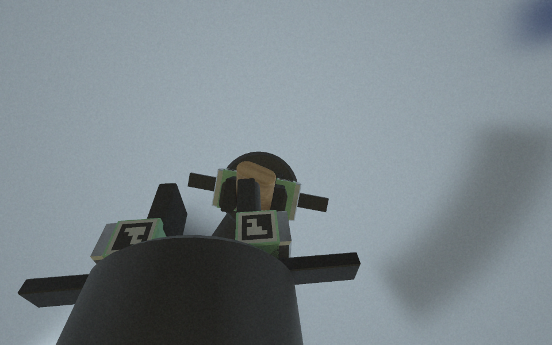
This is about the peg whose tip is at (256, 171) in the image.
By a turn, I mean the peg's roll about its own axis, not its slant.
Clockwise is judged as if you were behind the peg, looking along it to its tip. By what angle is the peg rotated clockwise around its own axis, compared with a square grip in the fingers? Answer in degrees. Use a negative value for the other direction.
-16
